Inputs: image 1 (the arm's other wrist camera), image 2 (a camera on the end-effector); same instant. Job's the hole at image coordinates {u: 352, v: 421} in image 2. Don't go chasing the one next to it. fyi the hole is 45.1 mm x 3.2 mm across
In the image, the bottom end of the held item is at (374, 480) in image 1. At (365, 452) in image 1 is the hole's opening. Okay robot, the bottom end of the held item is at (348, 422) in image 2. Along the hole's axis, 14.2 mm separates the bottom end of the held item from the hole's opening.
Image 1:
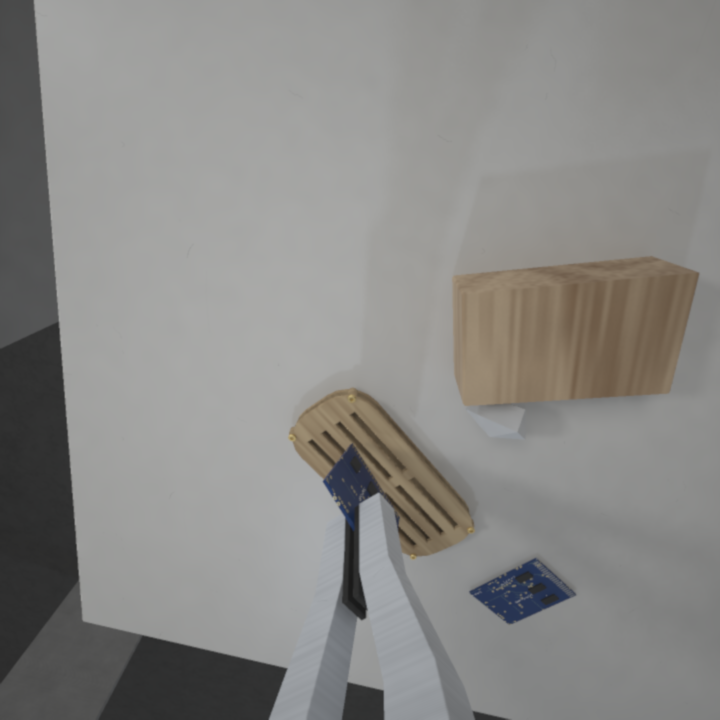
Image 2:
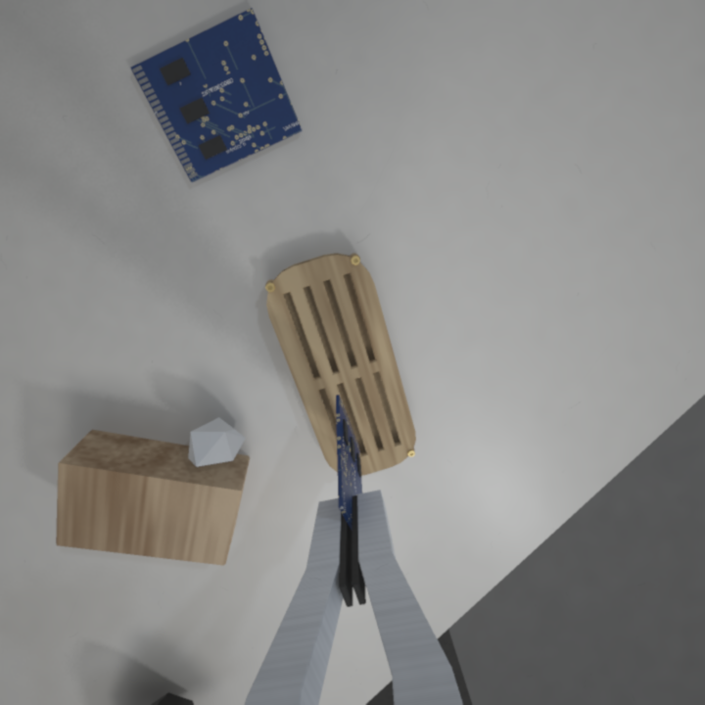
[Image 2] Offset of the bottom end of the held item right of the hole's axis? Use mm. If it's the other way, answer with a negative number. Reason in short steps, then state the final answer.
Leading end at (348, 422), hole at (352, 421)
Gap along the axis ≈ 14.2 mm
Pushed straight in, it lands at (346, 408)
Its miss has a component of 4.1 px left
Scale that way ≈ 1.92 px/mm
Offset = 4.1 / 1.92 = 2.1 mm
Answer: -2.1
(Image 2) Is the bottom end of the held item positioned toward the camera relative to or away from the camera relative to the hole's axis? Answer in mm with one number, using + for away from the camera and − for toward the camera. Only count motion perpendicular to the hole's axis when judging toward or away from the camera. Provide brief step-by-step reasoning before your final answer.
Image 2: leading end at (348, 422), hole at (352, 421)
Image 1: leading end at (374, 480), hole at (365, 452)
Let g be the gap along the axis, d the offset away from image 2's camera, and s the offset to the right in image 2
s ≈ -2.1 mm
In image 2 it looks 0.4 mm out along the axis: 0.51 g + 0.86 d + 0.01 s = 0.4
In image 1 it looks 13.1 mm out along the axis: 0.63 g - 0.64 d + 0.43 s = 13.1
Solving: g = 14.2 mm, d = -7.9 mm
Answer: -7.9
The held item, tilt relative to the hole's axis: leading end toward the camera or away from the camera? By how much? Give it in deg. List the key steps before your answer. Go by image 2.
Leading end at (348, 422)
30 mm back along its center line: (351, 480)
If it were straight, that would be at (354, 460)
The difference has a component of 22.6 px away from the camera
At about 1.97 px/mm, that's 22.6 / 1.97 = 11.5 mm
Its rear end leans asin(11.5 / 30) = 23° that way, so its leading end points toward the camera
Answer: 23° toward
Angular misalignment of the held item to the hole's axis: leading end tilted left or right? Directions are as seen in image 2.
Right
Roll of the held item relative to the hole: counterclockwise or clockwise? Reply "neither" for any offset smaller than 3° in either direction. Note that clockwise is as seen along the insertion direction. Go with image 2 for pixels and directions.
neither
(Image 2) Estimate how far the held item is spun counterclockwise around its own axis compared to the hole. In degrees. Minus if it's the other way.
-2
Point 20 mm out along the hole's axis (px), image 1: (362, 479)
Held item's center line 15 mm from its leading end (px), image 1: (370, 492)
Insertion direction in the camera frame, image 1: [0.07, -0.44, 0.90]
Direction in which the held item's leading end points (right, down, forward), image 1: [0.18, -0.06, 0.98]
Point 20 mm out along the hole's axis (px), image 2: (356, 442)
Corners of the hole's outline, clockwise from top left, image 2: (336, 385), (342, 383), (367, 454), (361, 456)
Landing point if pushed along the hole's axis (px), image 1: (375, 461)
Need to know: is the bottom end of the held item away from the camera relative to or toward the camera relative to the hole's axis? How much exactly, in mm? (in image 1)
5.6 mm away
